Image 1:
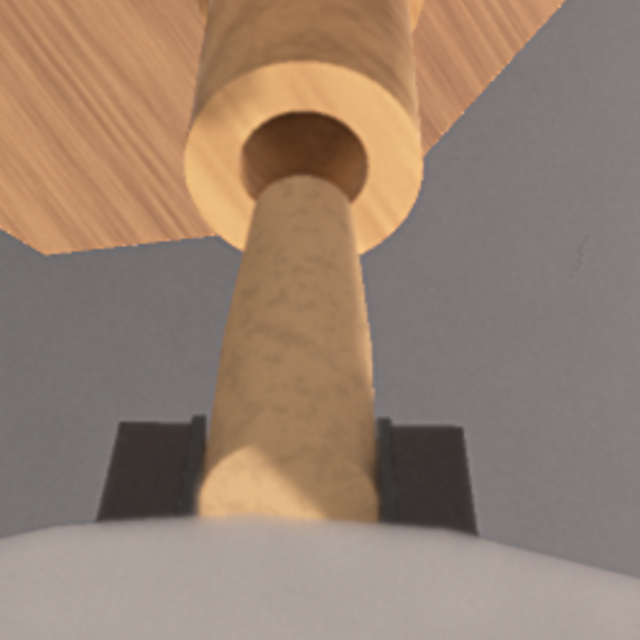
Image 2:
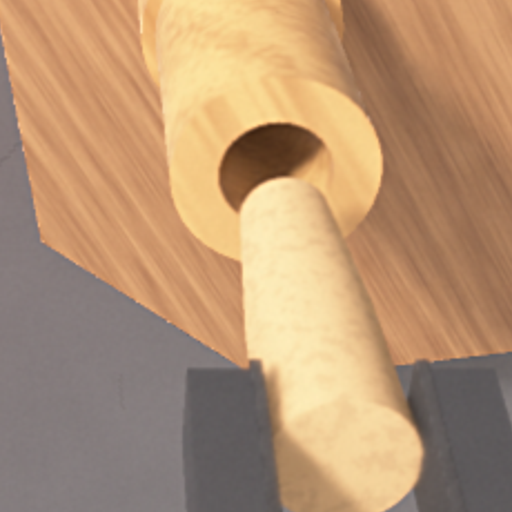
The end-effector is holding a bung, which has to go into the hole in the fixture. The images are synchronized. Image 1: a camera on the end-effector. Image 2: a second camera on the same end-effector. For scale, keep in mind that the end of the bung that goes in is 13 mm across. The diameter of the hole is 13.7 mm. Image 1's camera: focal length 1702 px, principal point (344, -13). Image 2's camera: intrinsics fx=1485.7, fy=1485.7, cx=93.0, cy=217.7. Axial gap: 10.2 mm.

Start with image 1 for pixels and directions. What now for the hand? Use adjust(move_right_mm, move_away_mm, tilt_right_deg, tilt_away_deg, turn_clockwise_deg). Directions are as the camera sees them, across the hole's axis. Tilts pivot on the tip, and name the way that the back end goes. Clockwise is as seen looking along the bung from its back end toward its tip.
adjust(-0.1, 0.1, 0, 1, 0)
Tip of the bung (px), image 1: (302, 220)
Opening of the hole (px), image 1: (303, 166)
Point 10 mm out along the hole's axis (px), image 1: (301, 219)
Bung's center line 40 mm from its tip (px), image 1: (289, 494)
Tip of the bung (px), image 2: (285, 217)
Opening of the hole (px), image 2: (275, 174)
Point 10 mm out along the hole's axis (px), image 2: (285, 216)
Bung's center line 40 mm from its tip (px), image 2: (339, 449)
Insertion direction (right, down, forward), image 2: [-0.01, -0.49, 0.87]
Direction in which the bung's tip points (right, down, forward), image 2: [-0.01, -0.51, 0.86]
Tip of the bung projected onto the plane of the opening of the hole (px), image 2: (274, 174)
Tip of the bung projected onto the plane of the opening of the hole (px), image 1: (304, 166)
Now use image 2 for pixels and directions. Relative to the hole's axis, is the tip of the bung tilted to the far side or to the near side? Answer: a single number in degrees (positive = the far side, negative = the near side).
-1
